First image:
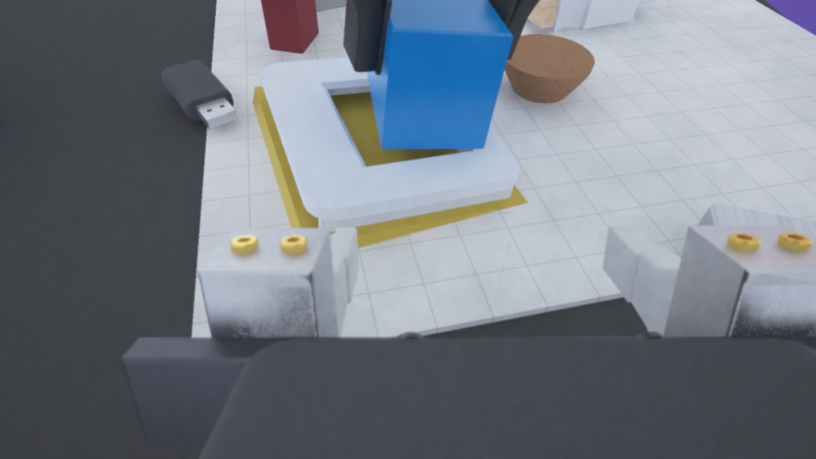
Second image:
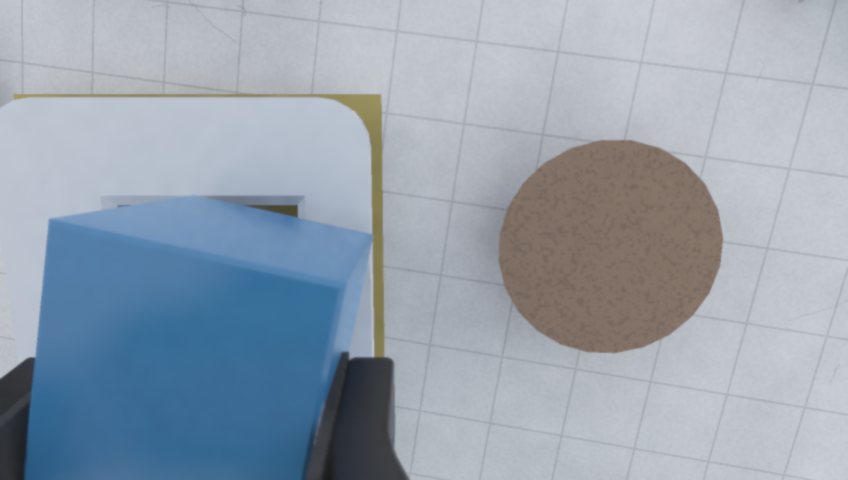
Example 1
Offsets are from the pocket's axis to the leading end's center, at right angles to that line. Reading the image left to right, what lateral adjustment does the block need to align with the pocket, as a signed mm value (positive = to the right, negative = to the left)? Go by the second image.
-11.1 mm
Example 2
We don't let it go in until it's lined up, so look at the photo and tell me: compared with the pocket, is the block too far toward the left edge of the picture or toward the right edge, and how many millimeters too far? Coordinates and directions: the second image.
Toward the right edge, 11.1 mm
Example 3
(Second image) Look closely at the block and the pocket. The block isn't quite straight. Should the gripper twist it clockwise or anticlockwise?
anticlockwise
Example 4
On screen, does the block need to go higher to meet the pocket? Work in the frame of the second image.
Yes
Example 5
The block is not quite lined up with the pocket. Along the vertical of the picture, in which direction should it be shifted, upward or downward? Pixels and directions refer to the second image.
Upward
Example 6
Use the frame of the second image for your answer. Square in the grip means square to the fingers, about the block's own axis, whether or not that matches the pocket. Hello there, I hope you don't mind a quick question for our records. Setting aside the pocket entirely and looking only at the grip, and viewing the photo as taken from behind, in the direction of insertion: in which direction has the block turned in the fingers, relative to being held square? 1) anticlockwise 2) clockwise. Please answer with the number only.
2
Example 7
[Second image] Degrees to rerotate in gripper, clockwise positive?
-12°
